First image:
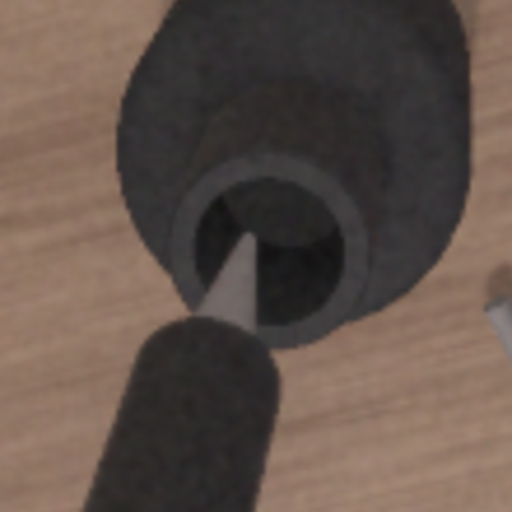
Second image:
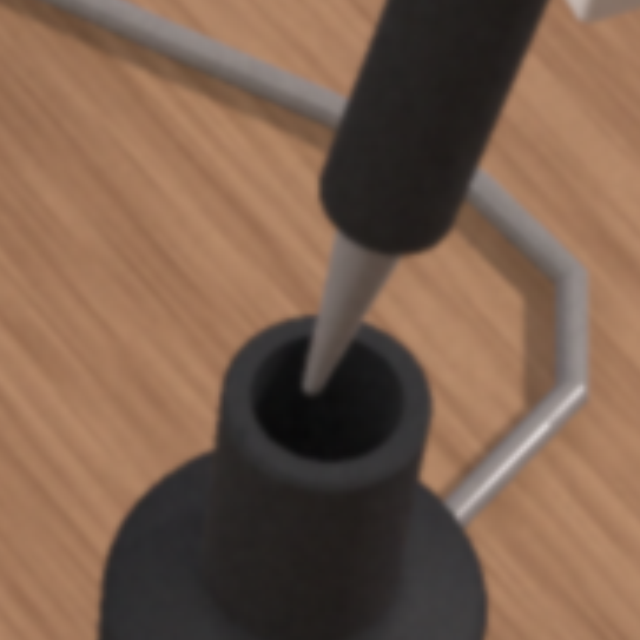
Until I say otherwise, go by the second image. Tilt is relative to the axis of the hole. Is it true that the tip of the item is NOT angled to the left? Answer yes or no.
no

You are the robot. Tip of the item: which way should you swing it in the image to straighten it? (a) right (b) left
a

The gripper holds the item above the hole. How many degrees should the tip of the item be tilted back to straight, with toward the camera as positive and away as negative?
-2°

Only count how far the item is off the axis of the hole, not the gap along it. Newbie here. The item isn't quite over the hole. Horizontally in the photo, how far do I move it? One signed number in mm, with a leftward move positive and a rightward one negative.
-1 mm

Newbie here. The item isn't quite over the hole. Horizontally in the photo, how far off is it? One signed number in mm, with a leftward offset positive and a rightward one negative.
+1 mm

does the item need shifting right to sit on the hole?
yes

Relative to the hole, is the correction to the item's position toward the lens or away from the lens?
Away from the lens

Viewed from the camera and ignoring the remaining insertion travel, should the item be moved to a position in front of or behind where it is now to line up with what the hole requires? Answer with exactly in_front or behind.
behind
